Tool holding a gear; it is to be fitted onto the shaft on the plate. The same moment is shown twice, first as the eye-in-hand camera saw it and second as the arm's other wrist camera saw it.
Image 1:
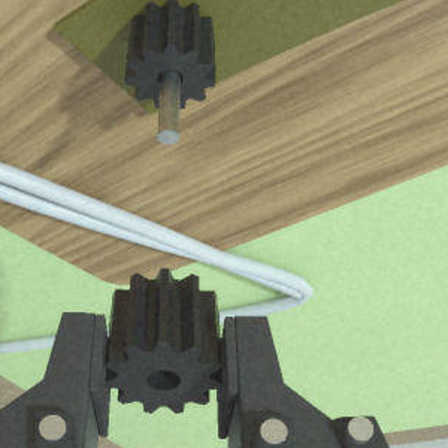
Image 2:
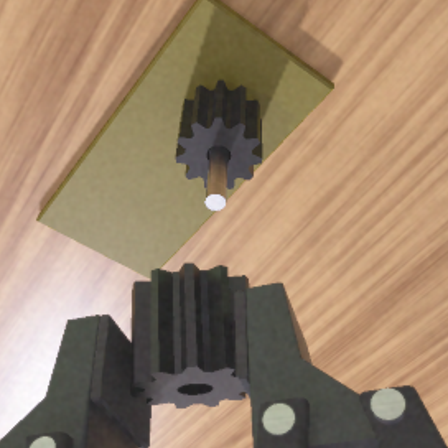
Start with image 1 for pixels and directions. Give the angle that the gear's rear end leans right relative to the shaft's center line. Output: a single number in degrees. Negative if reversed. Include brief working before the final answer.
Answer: Leading end at (164, 308)
10 mm back along its center line: (164, 344)
If it were straight, that would be at (163, 352)
The difference has a component of 0.0 px right
At about 4.95 px/mm, that's 0.0 / 4.95 = 0.0 mm
Its rear end leans asin(0.0 / 10) = 0° that way
Answer: 0

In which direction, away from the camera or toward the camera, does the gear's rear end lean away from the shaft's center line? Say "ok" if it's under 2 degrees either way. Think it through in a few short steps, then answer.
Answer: If it were straight, the gear would be seen about 65° from end-on
It's seen about 46° from end-on
Its rear end leans 65 - 46 = 19° toward the camera, so its leading end points away from the camera
Answer: toward

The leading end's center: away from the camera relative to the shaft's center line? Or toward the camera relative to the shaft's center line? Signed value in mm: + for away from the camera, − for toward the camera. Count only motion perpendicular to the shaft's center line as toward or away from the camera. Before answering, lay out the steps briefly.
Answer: Image 1: leading end at (164, 308), shaft at (168, 137)
Image 2: leading end at (191, 291), shaft at (215, 202)
Let g be the gap along the axis, d the offset away from image 1's camera, and s the offset to the right in image 1
s ≈ 0.2 mm
In image 1 it looks 35.6 mm out along the axis: 0.76 g + 0.65 d = 35.6
In image 2 it looks 17.2 mm out along the axis: 0.63 g - 0.73 d + 0.26 s = 17.2
Solving: g = 38.5 mm, d = 9.7 mm
Answer: +9.7
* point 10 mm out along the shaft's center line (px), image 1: (167, 171)
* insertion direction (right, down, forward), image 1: [-0.01, -0.86, 0.50]
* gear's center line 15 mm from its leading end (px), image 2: (194, 366)
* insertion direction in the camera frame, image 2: [0.03, -0.66, 0.75]
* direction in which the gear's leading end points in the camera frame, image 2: [-0.06, -0.86, 0.51]
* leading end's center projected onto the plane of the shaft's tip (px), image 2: (202, 170)
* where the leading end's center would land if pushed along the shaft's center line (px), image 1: (168, 163)

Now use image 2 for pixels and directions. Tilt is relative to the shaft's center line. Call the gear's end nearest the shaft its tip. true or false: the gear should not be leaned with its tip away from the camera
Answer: false

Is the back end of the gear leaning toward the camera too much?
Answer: No
